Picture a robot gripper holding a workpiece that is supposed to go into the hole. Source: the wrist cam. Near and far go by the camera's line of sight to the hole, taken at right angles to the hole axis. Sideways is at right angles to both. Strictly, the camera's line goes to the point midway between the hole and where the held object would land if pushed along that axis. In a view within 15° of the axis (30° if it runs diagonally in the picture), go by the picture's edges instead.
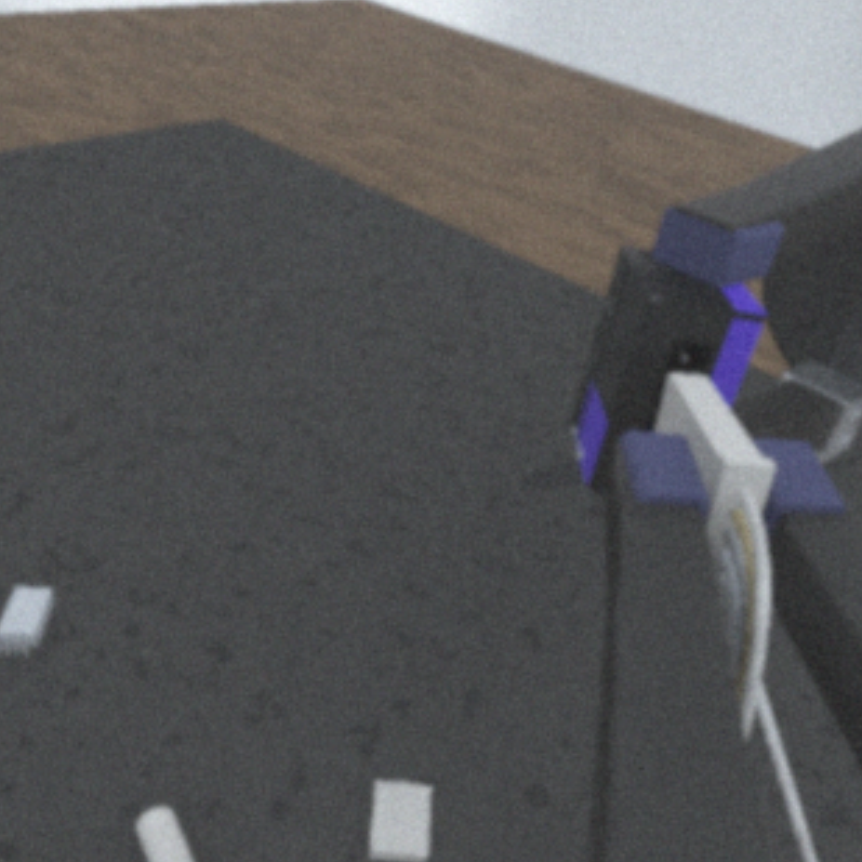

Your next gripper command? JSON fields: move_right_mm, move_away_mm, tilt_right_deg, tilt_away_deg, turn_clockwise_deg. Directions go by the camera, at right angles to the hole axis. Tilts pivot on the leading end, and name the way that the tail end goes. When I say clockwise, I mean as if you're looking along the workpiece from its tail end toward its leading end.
{"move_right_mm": 2.1, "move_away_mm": -1.6, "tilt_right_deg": -2, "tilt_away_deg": 3, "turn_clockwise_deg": 4}
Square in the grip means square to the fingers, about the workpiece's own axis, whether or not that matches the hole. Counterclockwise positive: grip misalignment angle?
-2°
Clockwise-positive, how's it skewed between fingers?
+2°
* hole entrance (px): (671, 406)
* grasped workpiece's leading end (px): (671, 438)
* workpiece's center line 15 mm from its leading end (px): (697, 487)
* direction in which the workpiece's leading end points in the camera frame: [-0.02, -0.50, 0.86]
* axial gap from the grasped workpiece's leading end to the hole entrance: 6 mm
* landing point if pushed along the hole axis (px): (662, 419)
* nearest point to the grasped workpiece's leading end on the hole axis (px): (680, 424)
